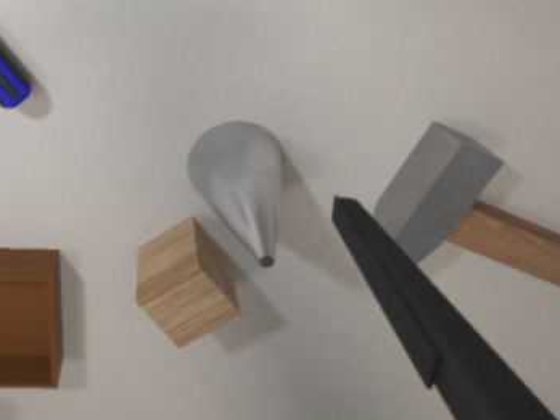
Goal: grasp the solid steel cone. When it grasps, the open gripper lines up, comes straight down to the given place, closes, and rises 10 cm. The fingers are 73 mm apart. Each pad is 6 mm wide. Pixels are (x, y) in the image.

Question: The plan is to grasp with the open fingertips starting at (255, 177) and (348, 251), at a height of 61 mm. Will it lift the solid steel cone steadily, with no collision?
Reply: No.
